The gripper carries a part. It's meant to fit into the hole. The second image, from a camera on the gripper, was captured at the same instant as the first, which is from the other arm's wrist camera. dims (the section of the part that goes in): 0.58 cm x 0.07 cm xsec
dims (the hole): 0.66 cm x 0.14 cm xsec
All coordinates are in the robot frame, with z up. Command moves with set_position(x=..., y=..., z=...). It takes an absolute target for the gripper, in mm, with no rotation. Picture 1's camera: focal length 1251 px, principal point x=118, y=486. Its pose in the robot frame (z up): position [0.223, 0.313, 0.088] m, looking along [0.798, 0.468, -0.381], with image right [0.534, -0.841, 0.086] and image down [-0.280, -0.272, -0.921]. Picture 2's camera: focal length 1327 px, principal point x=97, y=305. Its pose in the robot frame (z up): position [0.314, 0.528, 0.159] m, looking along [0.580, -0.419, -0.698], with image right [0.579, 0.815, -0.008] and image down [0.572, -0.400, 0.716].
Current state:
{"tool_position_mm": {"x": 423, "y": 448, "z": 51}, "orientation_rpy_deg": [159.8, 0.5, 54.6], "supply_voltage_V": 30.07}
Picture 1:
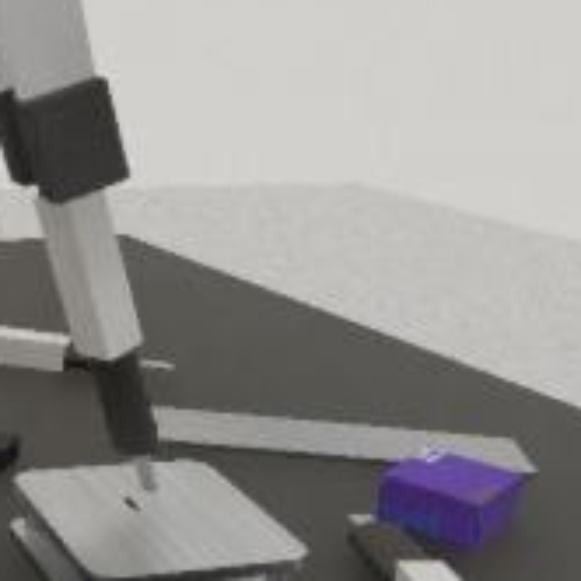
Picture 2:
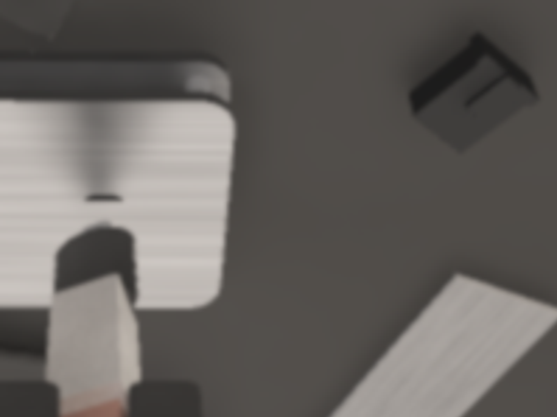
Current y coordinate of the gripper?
448
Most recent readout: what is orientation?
[159.8, 0.5, 54.6]
